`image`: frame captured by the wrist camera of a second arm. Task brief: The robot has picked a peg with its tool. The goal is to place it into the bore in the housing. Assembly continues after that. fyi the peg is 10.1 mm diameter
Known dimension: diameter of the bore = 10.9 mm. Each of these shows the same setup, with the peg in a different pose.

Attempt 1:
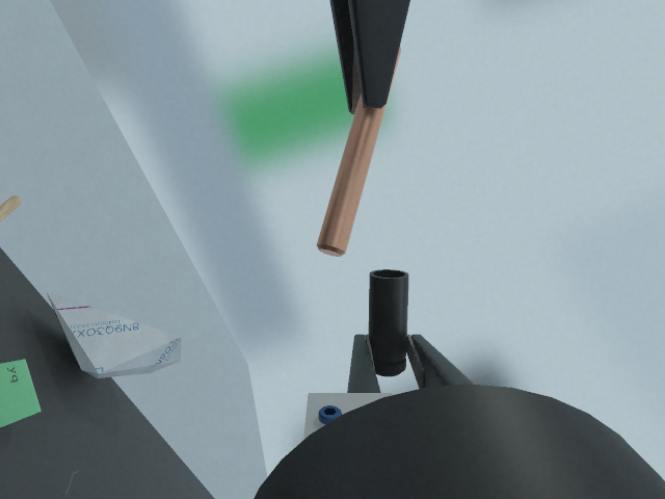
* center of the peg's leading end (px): x=329, y=253

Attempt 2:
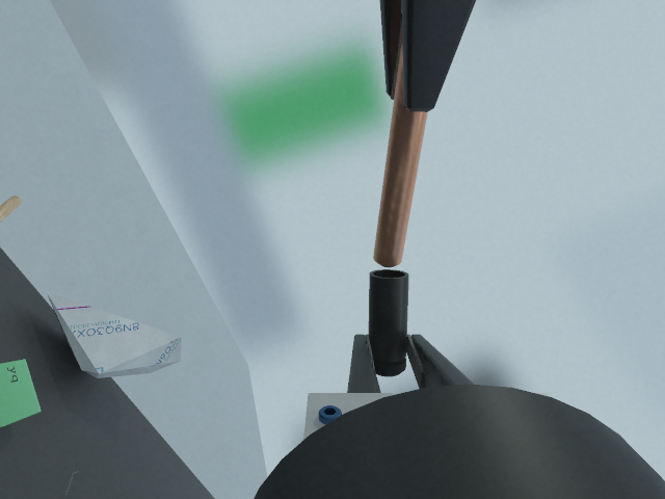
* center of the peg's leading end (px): x=387, y=261

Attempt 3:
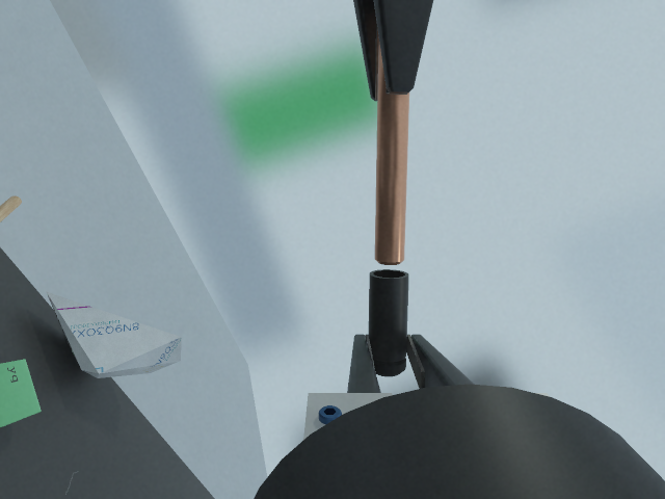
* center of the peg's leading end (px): x=389, y=262

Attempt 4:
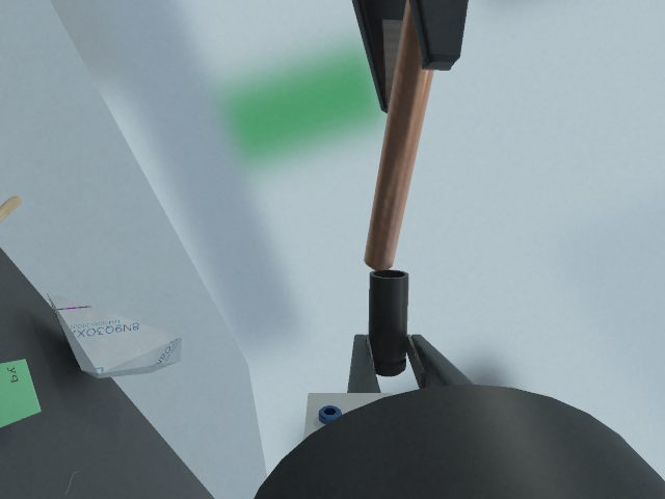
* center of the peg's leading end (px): x=378, y=264
